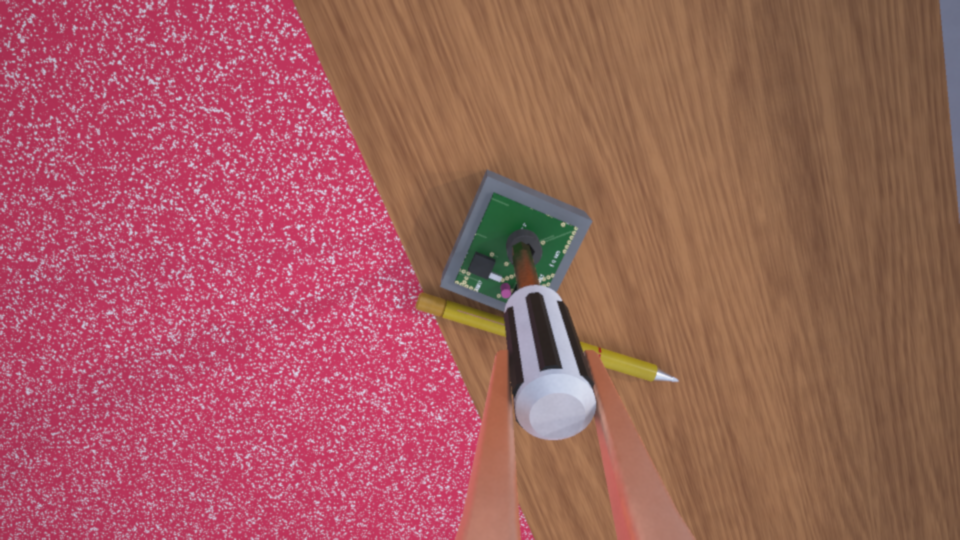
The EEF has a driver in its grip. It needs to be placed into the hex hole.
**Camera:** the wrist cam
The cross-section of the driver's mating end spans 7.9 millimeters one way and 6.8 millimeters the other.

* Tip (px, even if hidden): (520, 249)
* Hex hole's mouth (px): (524, 252)
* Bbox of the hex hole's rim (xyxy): [515, 243, 534, 261]
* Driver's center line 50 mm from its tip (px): (532, 305)
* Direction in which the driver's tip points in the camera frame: [-0.01, -0.39, 0.92]
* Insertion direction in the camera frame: [0.00, -0.33, 0.94]
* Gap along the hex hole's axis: 3 mm
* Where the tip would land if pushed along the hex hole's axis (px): (520, 247)
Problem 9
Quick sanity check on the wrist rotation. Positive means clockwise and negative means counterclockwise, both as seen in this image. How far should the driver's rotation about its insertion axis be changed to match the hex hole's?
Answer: 23.0°
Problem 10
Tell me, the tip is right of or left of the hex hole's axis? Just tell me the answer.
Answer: Left
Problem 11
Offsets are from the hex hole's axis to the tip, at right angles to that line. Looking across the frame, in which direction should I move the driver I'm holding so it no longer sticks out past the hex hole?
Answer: To the right.
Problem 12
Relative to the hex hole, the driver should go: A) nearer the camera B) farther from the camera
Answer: B
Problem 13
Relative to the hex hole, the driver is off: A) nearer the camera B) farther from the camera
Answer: A
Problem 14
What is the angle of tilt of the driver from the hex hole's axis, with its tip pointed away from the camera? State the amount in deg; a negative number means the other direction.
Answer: -3.6
